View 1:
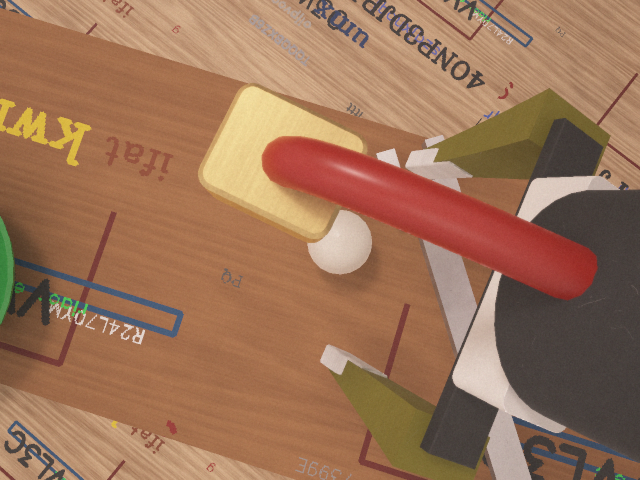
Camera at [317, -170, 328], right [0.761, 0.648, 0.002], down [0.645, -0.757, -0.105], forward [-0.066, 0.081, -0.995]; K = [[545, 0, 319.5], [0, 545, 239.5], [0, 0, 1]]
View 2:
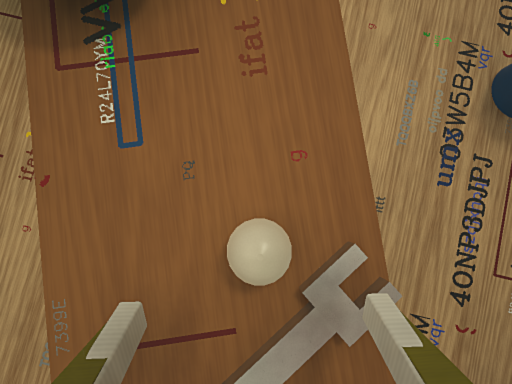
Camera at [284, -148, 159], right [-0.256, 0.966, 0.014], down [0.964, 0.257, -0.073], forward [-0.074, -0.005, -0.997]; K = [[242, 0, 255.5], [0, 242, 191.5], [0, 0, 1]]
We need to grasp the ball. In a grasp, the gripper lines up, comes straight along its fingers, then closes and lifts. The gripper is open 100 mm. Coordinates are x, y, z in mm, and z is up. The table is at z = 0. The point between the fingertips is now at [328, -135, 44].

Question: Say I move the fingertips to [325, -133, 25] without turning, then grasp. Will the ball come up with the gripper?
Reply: No

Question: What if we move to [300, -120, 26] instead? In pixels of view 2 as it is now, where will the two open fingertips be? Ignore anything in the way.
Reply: [202, 255] and [386, 249]

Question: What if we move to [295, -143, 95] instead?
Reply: [66, 261] and [451, 249]

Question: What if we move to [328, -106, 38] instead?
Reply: [210, 324] and [416, 316]

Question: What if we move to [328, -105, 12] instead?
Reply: [219, 303] and [388, 298]

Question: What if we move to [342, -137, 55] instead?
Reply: [119, 360] and [364, 351]

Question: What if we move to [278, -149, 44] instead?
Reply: [147, 201] and [359, 195]

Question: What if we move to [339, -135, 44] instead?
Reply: [137, 337] and [358, 329]

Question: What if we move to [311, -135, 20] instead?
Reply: [172, 265] and [351, 260]
